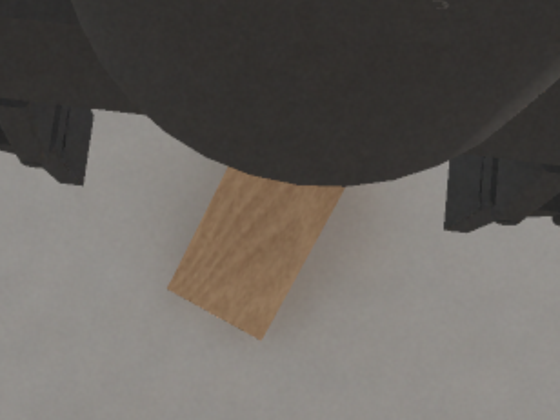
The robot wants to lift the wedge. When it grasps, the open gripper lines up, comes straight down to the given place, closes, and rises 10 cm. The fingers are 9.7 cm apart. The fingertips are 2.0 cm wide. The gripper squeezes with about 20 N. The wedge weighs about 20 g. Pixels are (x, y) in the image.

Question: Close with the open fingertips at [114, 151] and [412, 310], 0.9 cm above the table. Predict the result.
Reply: It's held firmly, and lifts cleanly.
